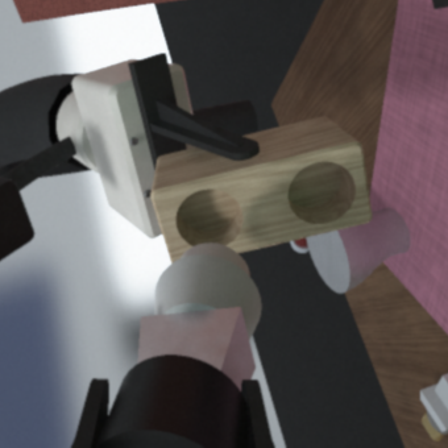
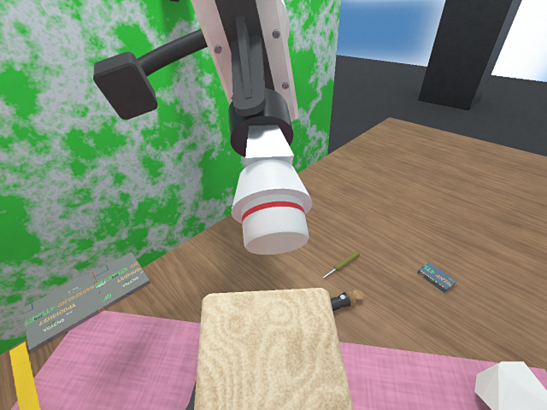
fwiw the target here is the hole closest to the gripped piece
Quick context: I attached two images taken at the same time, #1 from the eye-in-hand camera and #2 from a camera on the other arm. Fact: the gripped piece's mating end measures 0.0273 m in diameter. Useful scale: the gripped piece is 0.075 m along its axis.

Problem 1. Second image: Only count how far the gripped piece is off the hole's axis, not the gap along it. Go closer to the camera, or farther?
Farther.

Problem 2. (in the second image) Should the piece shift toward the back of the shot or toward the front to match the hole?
Toward the back

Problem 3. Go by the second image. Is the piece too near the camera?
Yes

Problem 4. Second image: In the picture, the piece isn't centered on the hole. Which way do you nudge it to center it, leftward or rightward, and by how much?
Leftward, 7.6 mm

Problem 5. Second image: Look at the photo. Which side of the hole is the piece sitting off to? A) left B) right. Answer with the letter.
B

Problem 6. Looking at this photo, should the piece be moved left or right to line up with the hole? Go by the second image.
It should be moved left.

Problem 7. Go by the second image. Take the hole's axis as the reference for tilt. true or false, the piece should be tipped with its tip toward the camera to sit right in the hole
true

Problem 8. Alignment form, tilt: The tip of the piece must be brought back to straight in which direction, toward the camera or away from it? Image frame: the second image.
The tip must be brought back 11° toward the camera.

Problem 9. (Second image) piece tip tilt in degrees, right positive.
2
